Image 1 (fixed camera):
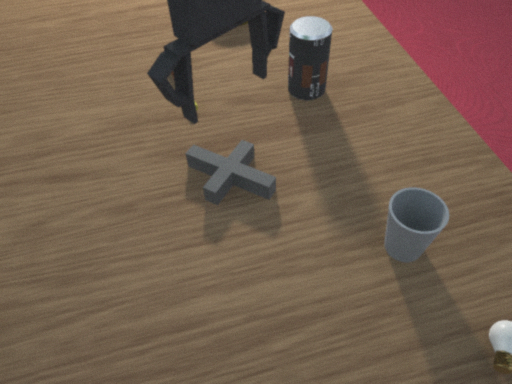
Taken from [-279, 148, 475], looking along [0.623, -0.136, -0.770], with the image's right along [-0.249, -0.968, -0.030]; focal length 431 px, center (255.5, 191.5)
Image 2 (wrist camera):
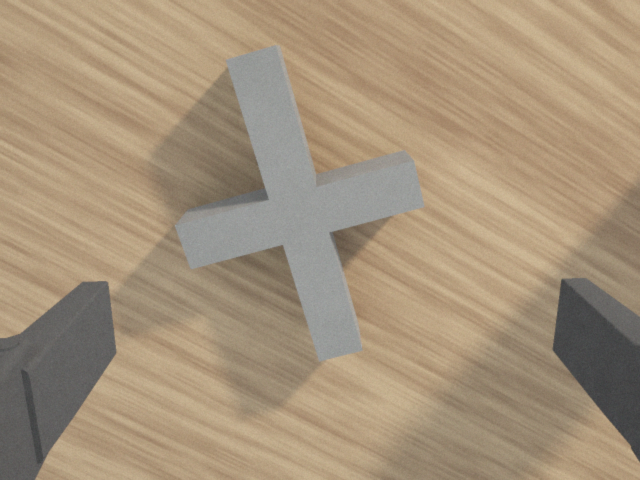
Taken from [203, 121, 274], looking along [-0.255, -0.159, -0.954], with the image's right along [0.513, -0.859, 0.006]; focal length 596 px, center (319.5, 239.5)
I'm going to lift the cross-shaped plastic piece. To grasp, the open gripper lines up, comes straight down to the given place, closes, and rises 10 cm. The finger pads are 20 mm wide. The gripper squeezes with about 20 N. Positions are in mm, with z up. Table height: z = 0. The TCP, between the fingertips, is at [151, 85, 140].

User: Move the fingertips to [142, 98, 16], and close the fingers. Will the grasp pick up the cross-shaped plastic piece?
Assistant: No

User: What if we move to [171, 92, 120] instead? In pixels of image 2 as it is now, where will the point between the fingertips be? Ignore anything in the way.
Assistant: [348, 215]

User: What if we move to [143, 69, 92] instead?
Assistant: [358, 299]

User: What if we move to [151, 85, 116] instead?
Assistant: [332, 282]

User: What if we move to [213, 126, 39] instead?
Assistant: [316, 19]

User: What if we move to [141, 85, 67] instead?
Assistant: [313, 257]

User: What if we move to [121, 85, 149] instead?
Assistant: [272, 430]

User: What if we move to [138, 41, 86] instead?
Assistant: [415, 341]

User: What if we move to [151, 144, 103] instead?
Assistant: [154, 167]
